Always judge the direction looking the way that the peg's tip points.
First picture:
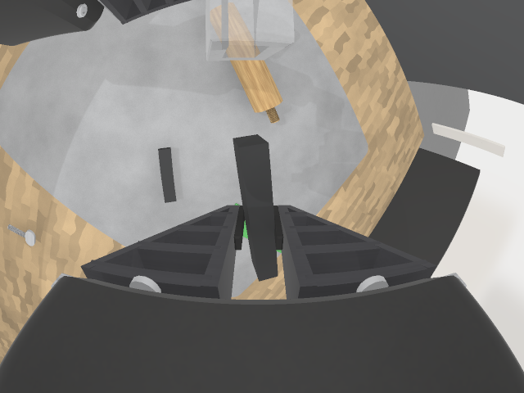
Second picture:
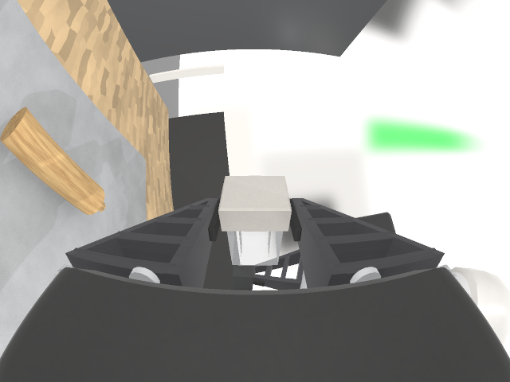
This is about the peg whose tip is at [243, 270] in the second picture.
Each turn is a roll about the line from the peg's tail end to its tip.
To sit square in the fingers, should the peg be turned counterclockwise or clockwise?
Counterclockwise
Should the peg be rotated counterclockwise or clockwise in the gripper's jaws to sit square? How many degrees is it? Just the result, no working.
Counterclockwise, 15 deg
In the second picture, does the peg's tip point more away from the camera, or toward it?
Toward
